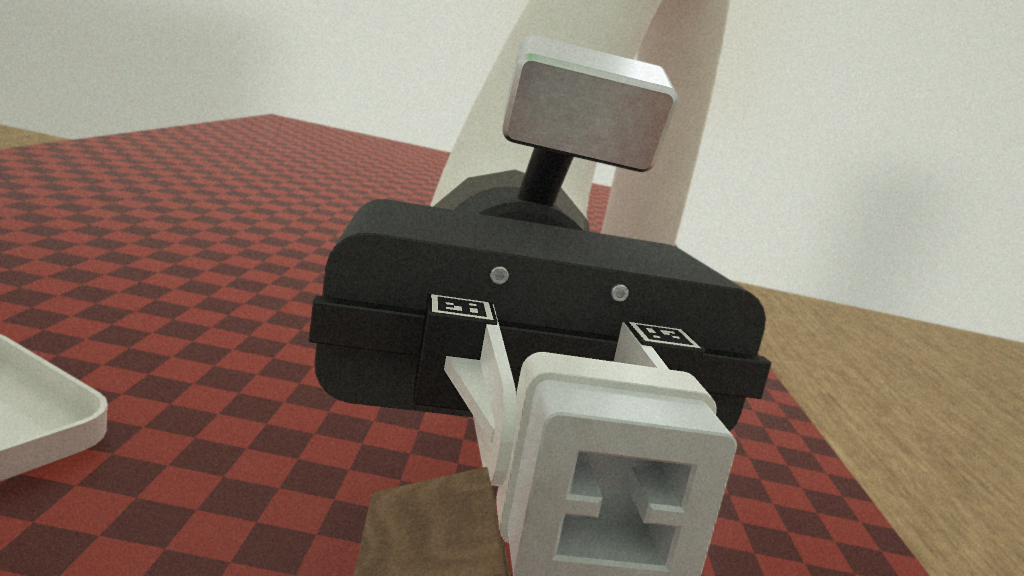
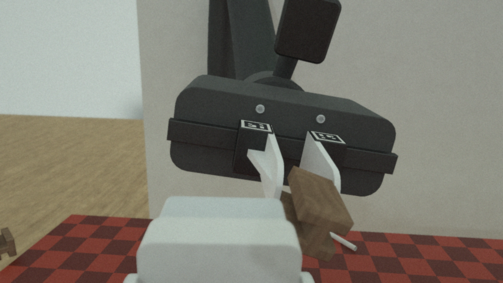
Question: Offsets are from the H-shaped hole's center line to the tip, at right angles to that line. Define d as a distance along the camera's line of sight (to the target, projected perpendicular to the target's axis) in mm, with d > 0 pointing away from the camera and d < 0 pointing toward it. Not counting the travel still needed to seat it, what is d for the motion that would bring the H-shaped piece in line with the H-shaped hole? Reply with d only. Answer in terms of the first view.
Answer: 9.1

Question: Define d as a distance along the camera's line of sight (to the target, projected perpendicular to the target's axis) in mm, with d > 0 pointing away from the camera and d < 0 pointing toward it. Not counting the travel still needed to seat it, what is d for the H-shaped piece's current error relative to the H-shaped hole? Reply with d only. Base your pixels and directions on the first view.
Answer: -9.1

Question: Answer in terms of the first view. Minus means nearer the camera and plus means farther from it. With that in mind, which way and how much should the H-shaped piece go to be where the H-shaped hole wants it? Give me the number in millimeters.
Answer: +9.1 mm

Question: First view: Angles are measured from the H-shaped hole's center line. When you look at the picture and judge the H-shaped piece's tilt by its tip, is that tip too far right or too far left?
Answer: The tip is too far left.

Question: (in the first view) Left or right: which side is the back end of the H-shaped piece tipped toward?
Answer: Right

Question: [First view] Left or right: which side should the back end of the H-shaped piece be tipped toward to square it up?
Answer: Left

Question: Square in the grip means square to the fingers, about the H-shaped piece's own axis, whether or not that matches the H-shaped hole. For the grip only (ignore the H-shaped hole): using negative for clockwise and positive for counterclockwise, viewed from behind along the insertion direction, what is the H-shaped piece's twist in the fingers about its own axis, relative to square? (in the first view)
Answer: 14°

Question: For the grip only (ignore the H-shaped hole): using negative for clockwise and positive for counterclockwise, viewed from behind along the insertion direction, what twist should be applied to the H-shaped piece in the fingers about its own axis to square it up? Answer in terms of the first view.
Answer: -14°

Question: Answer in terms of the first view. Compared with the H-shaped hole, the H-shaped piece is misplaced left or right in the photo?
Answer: Left

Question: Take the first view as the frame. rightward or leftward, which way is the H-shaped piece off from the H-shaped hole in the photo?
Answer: leftward

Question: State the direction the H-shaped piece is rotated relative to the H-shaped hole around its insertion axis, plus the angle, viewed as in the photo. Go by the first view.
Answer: counterclockwise, 21°

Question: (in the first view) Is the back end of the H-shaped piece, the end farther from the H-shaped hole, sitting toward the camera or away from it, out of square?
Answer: Toward the camera
